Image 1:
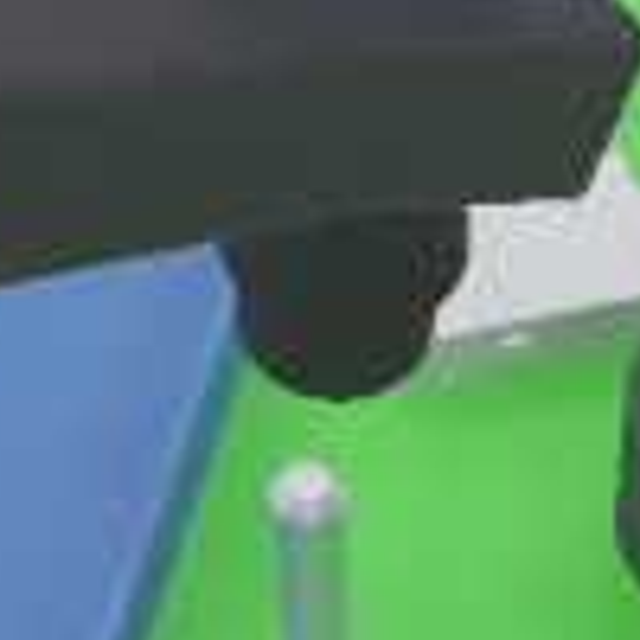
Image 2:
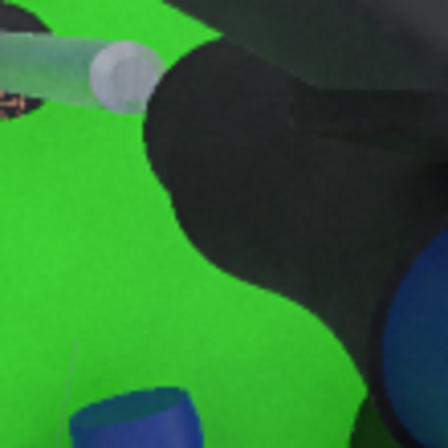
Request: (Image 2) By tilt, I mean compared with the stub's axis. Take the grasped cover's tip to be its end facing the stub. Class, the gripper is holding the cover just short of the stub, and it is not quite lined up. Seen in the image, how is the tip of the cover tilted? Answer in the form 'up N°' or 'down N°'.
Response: up 10.6°
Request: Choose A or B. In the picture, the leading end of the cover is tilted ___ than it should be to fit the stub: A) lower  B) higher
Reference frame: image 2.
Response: B
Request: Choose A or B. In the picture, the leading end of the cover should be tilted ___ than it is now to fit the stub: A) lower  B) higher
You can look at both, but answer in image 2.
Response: A
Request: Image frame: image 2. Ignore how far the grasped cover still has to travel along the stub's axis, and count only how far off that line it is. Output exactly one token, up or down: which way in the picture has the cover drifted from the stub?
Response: down
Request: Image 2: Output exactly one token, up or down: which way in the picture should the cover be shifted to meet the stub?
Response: up
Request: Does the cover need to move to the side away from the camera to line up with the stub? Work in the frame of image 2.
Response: No
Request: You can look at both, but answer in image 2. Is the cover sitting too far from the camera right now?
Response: Yes
